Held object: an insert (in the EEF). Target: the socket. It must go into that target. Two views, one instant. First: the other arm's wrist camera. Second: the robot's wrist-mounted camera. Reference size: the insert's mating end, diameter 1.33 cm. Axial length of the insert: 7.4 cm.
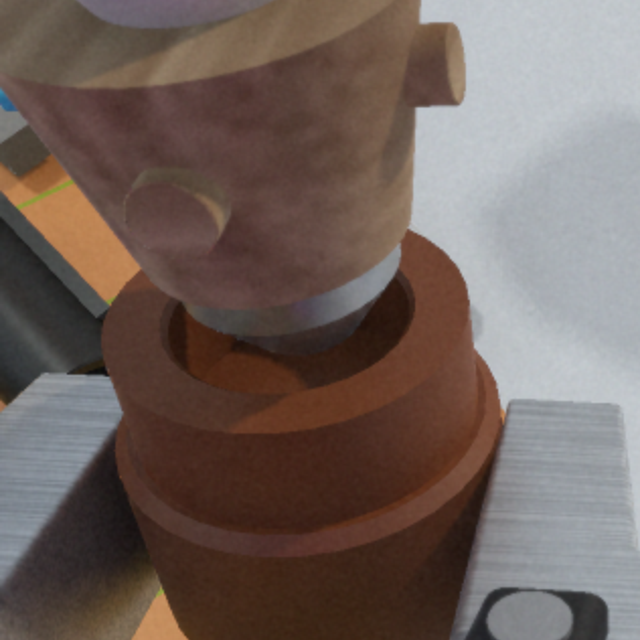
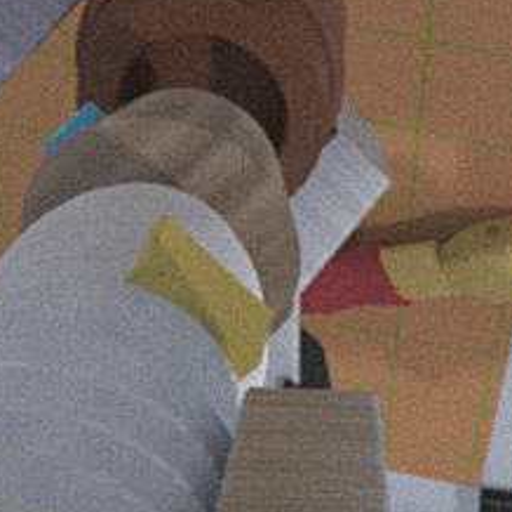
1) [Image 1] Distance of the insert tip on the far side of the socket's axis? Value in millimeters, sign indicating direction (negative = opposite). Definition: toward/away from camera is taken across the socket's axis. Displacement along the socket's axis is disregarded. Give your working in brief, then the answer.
Image 1: tip at (309, 323), socket at (289, 311)
Image 2: tip at (204, 141), socket at (202, 115)
Let g be the gap along the axis, d the offset away from image 1's camera, and s the offset to the right in image 1
s ≈ 1.0 mm
In image 1 it looks -0.9 mm out along the axis: 0.8 g + 0.59 d = -0.9
In image 2 it looks 2.2 mm out along the axis: 0.45 g - 0.88 d + 0.16 s = 2.2
Solving: g = 0.4 mm, d = -2.1 mm
=> -2.1
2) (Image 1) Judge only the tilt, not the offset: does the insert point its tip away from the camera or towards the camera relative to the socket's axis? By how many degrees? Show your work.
Tip at (309, 323)
10 mm back along its center line: (264, 184)
If it were straight, that would be at (280, 184)
The difference has a component of 3.2 px away from the camera
At about 9.38 px/mm, that's 3.2 / 9.38 = 0.3 mm
Its rear end leans asin(0.3 / 10) = 2° that way, so its tip points towards the camera
=> Towards, 2°
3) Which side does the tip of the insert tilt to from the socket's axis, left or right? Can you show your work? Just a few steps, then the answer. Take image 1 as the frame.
Tip at (309, 323)
10 mm back along its center line: (264, 184)
If it were straight, that would be at (280, 184)
The difference has a component of 15.5 px left
At about 18.03 px/mm, that's 15.5 / 18.03 = 0.9 mm
Its rear end leans asin(0.9 / 10) = 5° that way, so its tip points right
=> Right
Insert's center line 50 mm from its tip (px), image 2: (83, 448)
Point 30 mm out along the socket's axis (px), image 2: (166, 293)
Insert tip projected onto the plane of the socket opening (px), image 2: (204, 139)
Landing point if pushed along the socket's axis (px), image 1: (310, 328)
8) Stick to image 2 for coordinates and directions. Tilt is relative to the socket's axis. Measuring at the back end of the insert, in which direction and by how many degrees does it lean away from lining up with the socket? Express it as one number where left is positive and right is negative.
+4°
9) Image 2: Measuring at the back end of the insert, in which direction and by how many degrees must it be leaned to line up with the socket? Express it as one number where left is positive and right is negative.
-4°
